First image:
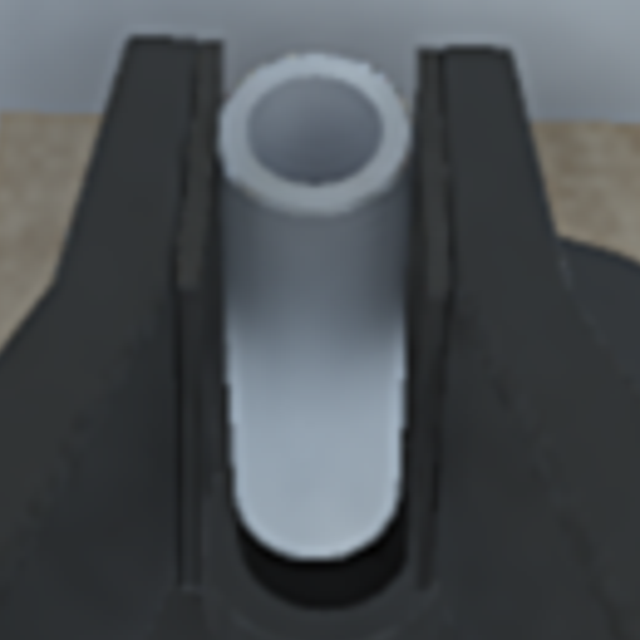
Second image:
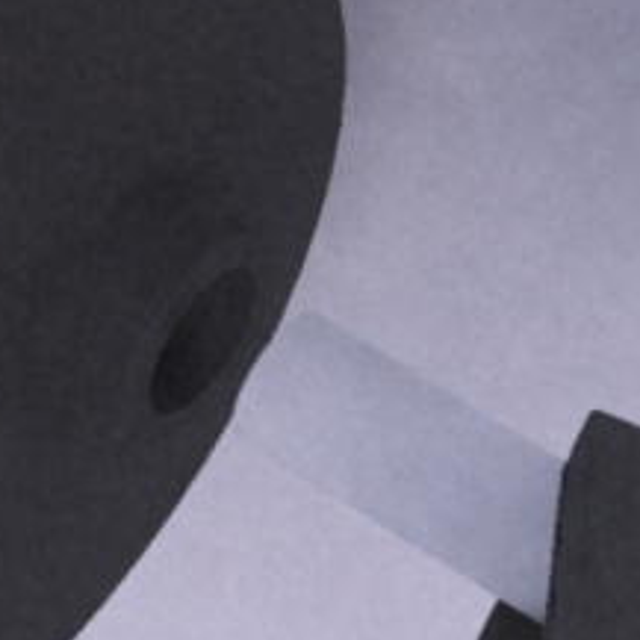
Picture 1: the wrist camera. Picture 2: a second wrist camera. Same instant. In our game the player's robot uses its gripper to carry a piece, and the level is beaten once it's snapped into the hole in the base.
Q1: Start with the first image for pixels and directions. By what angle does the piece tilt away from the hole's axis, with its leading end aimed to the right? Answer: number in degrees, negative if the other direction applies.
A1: 0

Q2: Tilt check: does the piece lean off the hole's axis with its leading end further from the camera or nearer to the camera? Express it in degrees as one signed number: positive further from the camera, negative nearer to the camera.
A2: 0

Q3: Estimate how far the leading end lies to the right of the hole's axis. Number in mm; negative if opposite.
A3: -0.7
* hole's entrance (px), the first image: (326, 529)
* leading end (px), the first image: (316, 484)
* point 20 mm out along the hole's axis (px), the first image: (326, 404)
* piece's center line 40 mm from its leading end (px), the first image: (315, 196)
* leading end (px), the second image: (278, 375)
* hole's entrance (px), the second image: (203, 342)
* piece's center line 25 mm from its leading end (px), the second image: (527, 526)
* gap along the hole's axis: 7.1 mm
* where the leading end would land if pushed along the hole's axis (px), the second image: (208, 333)
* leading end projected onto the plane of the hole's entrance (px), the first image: (317, 526)

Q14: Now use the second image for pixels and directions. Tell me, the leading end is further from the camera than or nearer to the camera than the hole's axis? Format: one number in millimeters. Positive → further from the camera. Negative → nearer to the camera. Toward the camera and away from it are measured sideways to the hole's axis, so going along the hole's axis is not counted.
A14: -0.1
